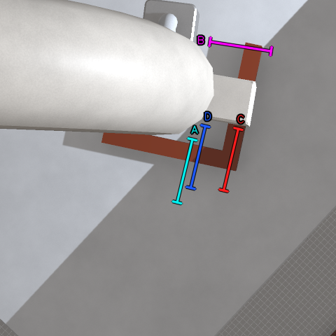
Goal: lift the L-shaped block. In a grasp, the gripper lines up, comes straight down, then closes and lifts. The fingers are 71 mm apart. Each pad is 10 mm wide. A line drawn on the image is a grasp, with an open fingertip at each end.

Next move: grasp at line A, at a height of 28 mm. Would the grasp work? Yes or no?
No
